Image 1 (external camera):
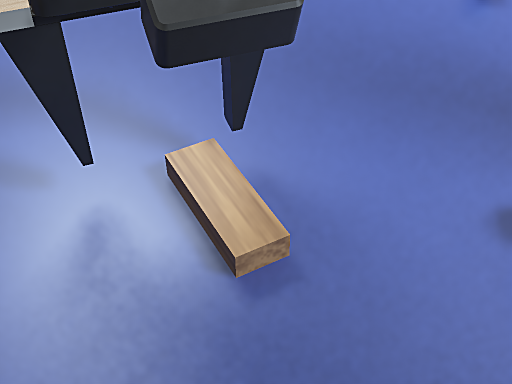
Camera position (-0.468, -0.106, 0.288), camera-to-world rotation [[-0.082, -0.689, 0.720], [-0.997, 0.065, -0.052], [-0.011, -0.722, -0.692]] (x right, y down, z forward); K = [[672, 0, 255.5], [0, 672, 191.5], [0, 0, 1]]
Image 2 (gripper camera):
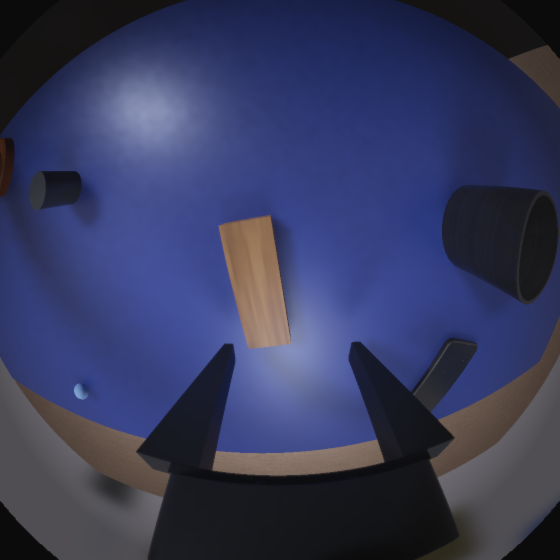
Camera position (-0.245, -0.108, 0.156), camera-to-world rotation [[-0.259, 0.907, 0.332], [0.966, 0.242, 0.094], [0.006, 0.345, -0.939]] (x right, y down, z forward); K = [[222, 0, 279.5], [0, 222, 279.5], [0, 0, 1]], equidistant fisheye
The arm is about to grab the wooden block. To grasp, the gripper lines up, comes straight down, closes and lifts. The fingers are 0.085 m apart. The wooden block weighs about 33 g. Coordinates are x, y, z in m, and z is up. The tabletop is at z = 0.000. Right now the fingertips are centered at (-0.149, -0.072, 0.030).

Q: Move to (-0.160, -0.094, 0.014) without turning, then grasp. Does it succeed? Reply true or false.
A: true

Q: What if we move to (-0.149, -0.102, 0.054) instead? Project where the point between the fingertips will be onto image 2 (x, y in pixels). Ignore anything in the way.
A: (248, 366)

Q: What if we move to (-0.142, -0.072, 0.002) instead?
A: (288, 338)

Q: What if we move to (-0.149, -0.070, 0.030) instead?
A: (296, 353)
